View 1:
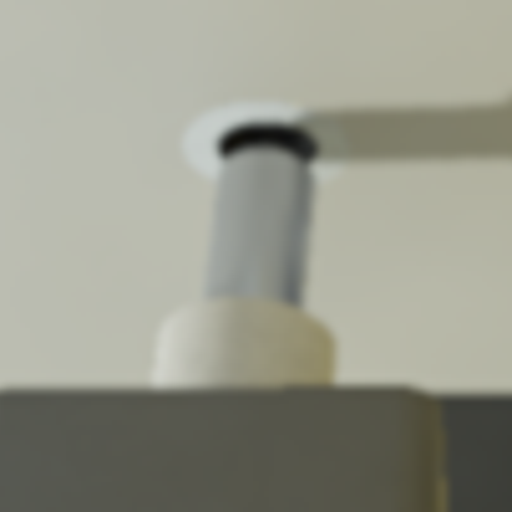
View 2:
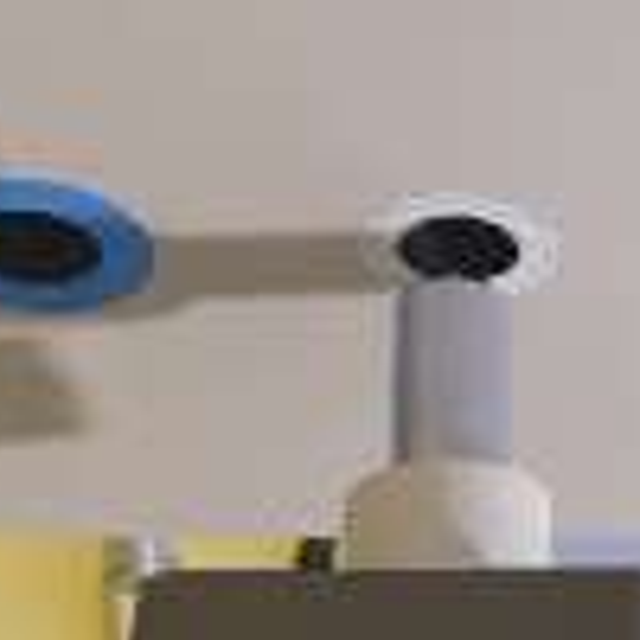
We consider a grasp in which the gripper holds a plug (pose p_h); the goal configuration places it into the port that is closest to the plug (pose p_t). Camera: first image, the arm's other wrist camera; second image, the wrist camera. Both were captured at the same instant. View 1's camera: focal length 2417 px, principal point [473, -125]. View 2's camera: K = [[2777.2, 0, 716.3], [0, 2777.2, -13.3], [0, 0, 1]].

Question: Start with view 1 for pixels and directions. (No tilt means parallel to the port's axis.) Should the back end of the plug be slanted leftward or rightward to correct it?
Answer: It should be slanted rightward.
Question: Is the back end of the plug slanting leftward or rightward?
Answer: It slants leftward.
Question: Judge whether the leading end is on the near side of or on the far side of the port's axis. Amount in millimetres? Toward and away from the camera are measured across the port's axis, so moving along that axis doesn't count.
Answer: 1.0 mm to the near side
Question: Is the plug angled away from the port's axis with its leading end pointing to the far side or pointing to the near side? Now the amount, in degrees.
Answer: 2° to the far side
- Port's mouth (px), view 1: [267, 147]
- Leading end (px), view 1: [268, 166]
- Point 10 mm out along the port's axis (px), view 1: [257, 308]
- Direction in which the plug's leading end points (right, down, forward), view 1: [0.04, -0.76, 0.65]
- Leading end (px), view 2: [453, 293]
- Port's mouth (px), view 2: [458, 249]
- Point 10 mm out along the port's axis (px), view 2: [446, 434]
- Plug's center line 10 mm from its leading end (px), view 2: [448, 485]
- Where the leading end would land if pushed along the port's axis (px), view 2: [455, 260]
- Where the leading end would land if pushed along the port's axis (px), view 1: [270, 138]
